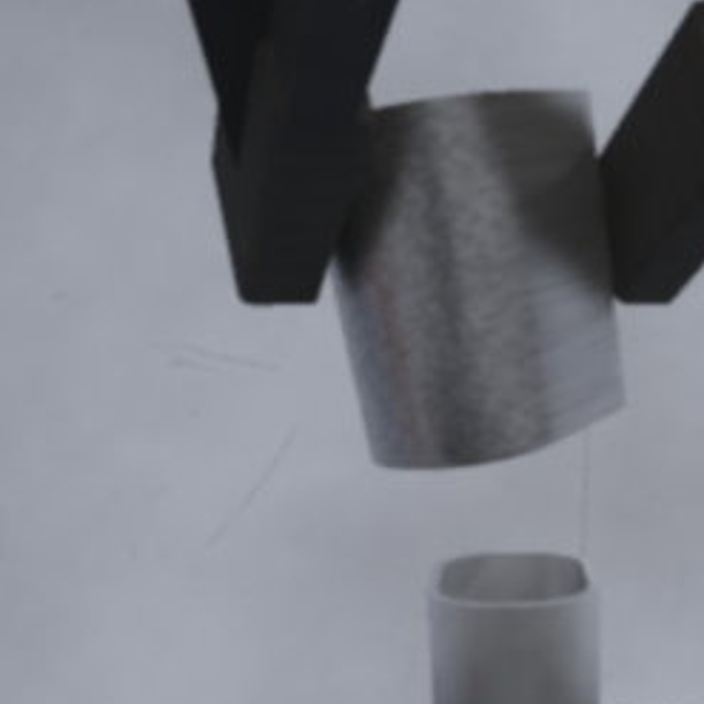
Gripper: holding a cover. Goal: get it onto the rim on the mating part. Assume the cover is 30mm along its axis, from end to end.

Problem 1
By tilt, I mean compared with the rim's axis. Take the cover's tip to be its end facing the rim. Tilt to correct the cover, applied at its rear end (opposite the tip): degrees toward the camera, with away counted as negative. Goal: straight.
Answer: -7°
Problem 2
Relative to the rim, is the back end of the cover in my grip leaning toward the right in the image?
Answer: No
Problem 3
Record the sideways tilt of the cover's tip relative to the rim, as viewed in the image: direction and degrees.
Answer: Right, 8°
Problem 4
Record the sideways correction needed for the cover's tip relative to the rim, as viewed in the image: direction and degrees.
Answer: Left, 8°
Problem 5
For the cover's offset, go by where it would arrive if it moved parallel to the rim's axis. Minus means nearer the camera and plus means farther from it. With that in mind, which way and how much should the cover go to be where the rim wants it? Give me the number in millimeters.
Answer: -2.5 mm
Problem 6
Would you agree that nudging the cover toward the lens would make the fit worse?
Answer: No
